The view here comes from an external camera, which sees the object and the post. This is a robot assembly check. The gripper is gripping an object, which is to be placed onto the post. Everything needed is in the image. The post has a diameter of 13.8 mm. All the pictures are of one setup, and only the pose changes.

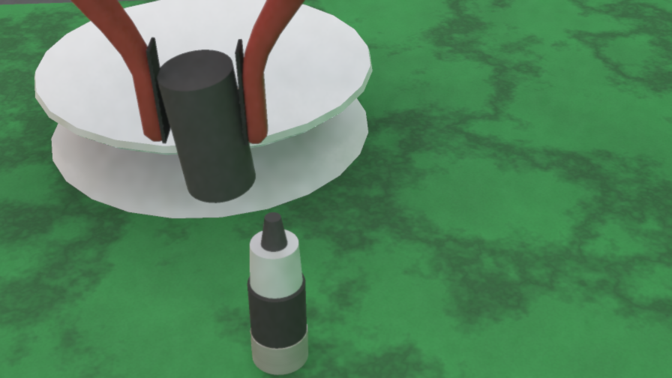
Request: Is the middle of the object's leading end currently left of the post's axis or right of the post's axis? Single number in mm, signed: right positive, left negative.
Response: -11.8
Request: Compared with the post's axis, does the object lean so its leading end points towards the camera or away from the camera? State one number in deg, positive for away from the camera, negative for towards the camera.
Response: 4
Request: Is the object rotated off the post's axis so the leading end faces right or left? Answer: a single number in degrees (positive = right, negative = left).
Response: 6
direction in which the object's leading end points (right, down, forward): [0.10, 0.76, 0.64]

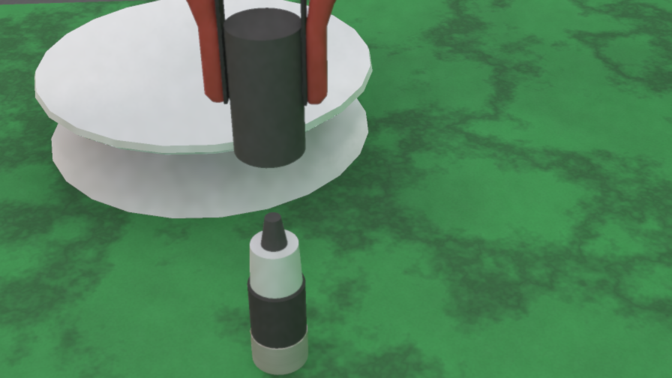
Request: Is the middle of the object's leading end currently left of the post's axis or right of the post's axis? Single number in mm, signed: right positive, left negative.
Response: 0.2
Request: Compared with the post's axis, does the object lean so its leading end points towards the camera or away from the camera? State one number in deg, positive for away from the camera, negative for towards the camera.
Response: 0
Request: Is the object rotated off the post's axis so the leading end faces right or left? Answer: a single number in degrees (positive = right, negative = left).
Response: 0
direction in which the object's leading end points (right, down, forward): [0.00, 0.82, 0.58]

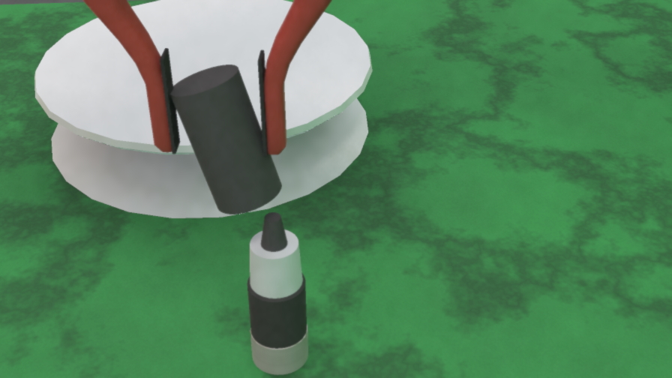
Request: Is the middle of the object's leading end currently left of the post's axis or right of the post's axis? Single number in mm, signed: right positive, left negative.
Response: -5.3
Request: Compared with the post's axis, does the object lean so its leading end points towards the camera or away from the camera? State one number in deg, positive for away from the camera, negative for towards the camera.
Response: -10
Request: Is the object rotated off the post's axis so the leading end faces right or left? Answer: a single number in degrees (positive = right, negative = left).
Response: 16
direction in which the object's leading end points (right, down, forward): [0.29, 0.85, 0.44]

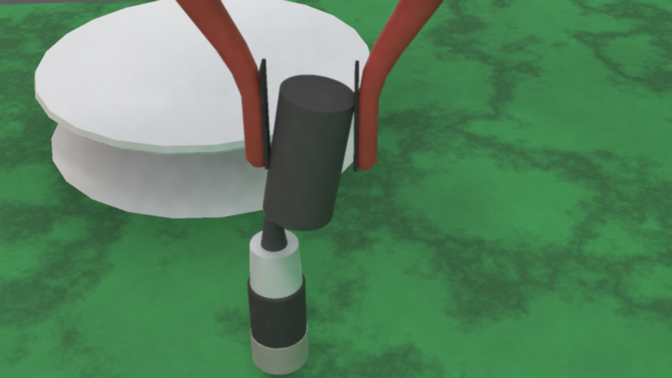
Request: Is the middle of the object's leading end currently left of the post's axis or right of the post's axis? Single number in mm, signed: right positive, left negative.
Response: 6.1
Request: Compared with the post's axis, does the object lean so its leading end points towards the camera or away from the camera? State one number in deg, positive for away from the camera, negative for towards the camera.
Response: 0
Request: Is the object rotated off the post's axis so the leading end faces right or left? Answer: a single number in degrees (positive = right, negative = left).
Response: -10
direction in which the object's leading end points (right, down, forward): [-0.16, 0.82, 0.55]

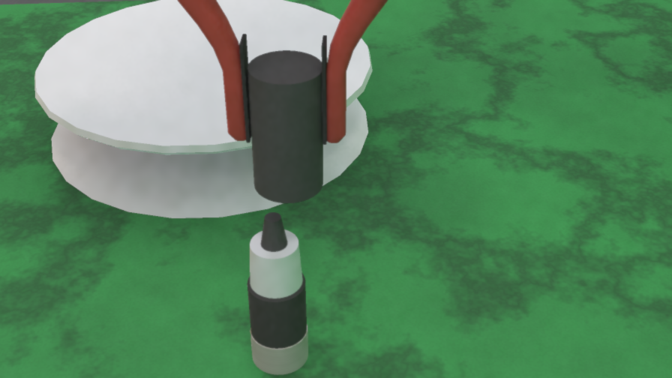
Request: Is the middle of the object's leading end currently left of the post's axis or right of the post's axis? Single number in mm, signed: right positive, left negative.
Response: 4.3
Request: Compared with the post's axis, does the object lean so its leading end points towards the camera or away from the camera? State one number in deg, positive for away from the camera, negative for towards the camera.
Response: 0
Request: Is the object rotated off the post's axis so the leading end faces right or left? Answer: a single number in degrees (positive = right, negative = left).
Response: -1
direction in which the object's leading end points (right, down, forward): [-0.01, 0.82, 0.57]

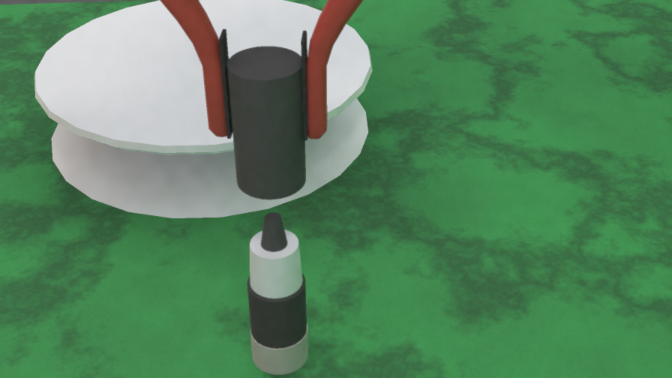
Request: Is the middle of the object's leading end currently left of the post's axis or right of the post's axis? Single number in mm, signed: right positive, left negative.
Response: 0.2
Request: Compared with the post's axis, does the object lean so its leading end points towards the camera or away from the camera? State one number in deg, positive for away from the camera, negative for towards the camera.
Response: 0
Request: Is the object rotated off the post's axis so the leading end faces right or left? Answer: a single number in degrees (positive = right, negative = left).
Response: 0
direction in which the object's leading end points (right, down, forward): [0.00, 0.82, 0.57]

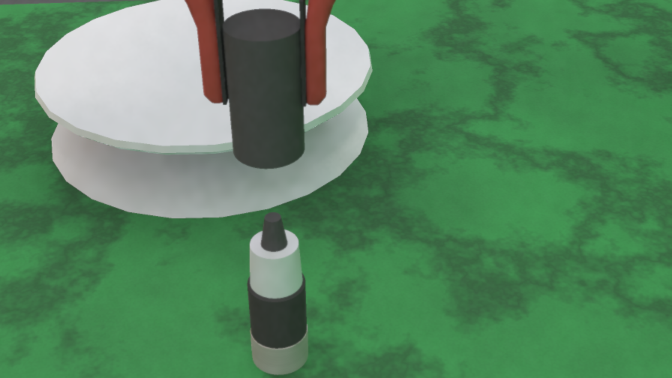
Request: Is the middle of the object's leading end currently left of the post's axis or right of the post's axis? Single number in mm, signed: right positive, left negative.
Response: 0.0
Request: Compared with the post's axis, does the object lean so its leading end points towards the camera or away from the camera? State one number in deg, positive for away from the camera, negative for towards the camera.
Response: 0
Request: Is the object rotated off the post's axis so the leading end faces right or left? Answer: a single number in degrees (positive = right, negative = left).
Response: 0
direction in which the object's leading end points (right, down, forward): [0.00, 0.82, 0.57]

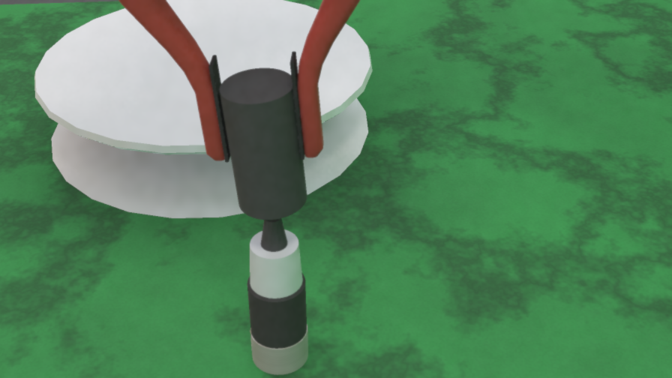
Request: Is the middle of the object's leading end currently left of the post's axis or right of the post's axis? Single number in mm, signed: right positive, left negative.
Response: 0.3
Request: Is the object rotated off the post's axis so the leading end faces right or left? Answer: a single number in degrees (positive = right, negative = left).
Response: 4
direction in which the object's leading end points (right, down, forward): [0.07, 0.81, 0.58]
